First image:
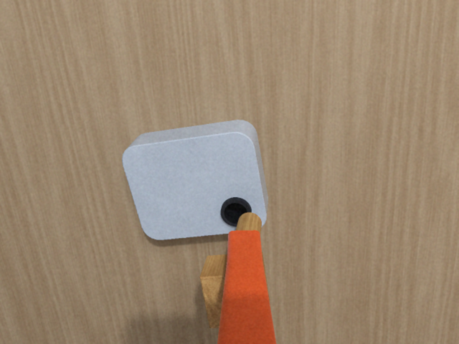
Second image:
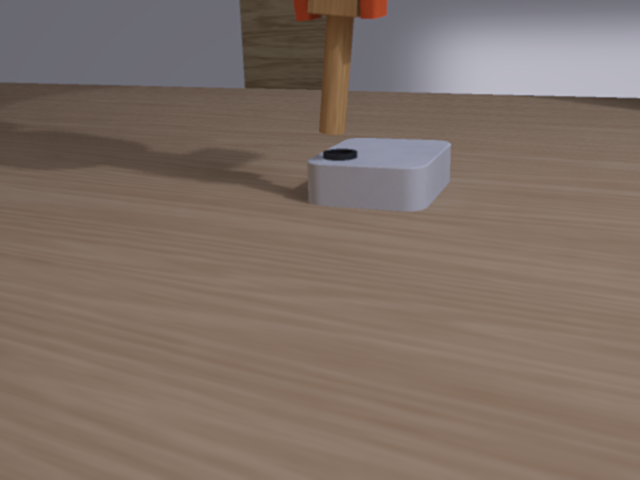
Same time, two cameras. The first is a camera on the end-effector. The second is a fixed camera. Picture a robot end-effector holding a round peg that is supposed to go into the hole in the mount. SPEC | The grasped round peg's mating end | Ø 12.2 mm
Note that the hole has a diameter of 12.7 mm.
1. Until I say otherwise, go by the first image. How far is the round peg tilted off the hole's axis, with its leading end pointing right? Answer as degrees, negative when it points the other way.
1.1

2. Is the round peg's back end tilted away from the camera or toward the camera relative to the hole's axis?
toward

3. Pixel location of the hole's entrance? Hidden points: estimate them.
(235, 213)

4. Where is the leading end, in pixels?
(249, 223)

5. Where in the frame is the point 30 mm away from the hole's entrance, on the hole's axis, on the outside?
(228, 244)

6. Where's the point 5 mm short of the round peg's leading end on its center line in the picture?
(249, 227)

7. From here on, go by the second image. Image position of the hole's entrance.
(340, 151)

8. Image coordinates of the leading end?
(332, 132)

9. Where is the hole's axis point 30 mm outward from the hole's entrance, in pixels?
(338, 88)

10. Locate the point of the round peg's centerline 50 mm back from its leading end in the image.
(340, 19)

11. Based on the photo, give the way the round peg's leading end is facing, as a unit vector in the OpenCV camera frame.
[-0.06, 0.93, 0.36]

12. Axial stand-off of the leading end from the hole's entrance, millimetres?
10.8 mm

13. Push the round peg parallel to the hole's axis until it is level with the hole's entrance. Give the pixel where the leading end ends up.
(332, 155)

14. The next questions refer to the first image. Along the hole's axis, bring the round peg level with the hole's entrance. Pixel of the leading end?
(251, 212)

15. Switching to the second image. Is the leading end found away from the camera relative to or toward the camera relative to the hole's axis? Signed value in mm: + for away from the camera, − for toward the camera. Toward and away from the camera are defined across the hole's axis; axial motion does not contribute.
-7.7

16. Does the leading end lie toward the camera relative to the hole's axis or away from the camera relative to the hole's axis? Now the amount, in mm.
toward, 7.7 mm

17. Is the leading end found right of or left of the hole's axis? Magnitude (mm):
left, 3.6 mm

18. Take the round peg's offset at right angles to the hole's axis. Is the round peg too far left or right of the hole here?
left

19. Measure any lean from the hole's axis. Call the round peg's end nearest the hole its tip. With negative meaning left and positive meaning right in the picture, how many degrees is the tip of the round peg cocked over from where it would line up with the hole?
-5.5°

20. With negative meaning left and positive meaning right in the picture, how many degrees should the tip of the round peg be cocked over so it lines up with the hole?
5.5°
